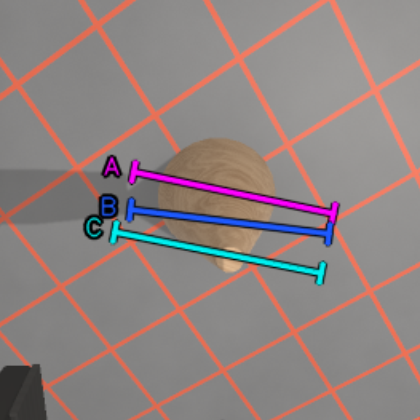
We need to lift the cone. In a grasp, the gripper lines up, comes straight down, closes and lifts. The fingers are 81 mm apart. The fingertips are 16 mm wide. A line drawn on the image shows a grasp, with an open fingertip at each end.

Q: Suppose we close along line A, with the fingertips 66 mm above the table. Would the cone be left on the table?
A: Yes
